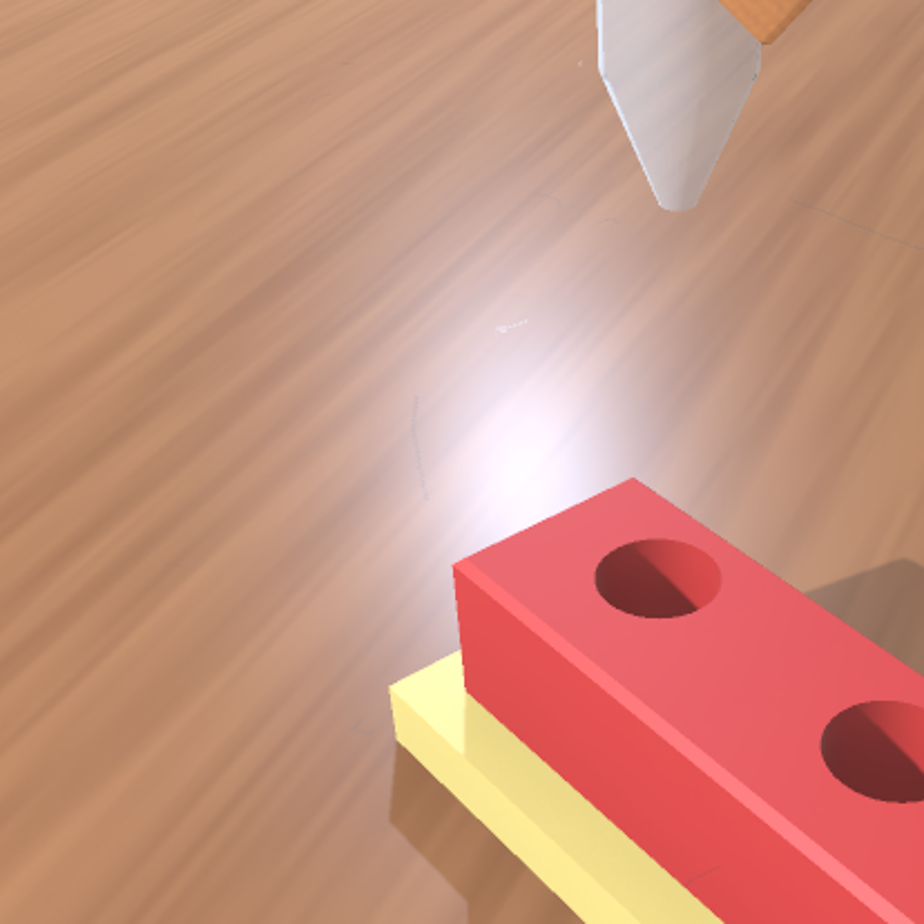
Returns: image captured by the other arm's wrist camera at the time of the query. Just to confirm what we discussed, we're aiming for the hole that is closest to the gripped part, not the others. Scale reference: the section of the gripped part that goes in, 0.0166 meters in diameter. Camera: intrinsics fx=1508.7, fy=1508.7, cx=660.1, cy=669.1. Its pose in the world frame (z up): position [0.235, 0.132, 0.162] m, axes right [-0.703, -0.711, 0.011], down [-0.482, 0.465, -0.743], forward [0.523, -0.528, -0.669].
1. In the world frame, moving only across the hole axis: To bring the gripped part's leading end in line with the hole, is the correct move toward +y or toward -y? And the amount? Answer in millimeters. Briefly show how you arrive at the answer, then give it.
Move to the right ≈ -1.6 mm, along [-0.71, -0.70, 0.00]
Move away from the viewer ≈ 0.8 mm, along [0.70, -0.71, 0.00]
y: -1.6 × -0.7 + 0.8 × -0.71 = 0.6 mm
So: +y, 0.6 mm

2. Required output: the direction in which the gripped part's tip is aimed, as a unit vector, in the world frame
[0.01, -0.02, -1.00]

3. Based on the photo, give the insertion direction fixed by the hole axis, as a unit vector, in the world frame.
[0.00, 0.00, -1.00]

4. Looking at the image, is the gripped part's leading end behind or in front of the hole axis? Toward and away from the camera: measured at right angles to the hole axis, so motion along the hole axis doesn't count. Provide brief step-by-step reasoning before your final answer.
Tip at [677, 202], hole at [658, 577]
Gap along the axis ≈ 53.2 mm
Pushed straight in, it lands at [670, 581]
Its miss has a component of 3.7 px toward the viewer
Scale that way ≈ 4.68 px/mm
Offset = 3.7 / 4.68 = 0.8 mm
So: in front

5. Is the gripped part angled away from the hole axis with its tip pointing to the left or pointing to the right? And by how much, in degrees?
0°

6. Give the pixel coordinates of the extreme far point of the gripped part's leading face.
[677, 193]

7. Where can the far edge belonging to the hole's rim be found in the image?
[659, 539]

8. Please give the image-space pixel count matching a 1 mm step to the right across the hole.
7.5

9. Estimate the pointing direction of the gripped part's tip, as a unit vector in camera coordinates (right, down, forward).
[0.00, 0.73, 0.69]

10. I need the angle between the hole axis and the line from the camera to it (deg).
51°

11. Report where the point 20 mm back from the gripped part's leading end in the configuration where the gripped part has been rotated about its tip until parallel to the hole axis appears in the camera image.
[681, 14]
